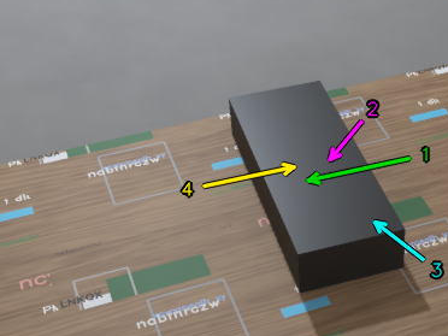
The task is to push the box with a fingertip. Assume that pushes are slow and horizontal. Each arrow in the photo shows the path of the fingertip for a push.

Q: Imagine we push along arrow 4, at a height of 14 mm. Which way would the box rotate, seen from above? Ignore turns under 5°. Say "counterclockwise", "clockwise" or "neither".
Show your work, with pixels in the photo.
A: The push goes from [204, 186] to [293, 167].
In the photo, it goes mostly right.
The center of mass is at [310, 177].
The push's line passes above the center of mass.
Pushing right, above the center of mass, turns it clockwise.
Answer: clockwise
